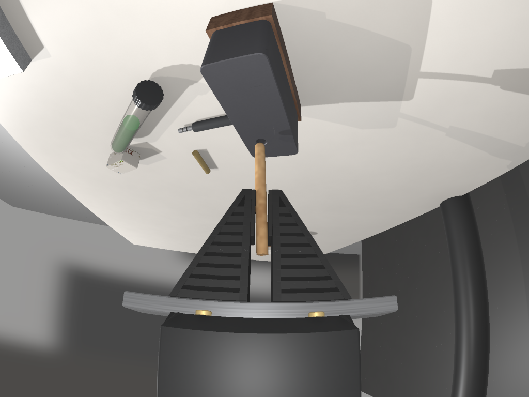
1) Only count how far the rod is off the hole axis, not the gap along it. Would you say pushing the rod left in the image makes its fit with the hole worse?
Yes
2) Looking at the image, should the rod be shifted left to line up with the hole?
No
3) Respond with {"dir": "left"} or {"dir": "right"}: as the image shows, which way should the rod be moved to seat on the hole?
{"dir": "right"}
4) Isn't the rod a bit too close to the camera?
Yes
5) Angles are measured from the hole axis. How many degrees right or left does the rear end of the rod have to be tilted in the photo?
4.8° left.
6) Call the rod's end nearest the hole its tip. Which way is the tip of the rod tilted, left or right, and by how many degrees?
Left, 4.8 degrees
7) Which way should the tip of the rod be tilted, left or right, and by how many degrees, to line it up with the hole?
Right, 4.8 degrees
